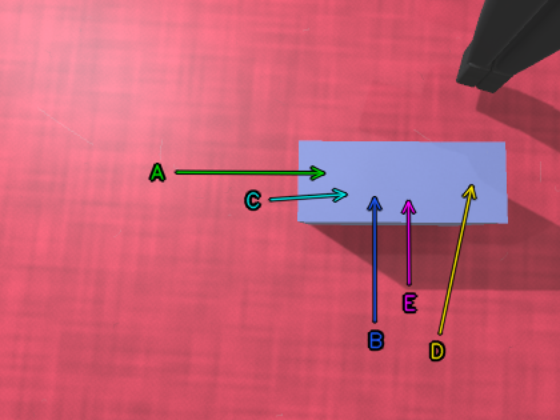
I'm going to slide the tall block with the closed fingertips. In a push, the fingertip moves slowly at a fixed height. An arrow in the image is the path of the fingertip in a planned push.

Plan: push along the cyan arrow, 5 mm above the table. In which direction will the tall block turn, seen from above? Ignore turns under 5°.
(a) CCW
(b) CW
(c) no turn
c
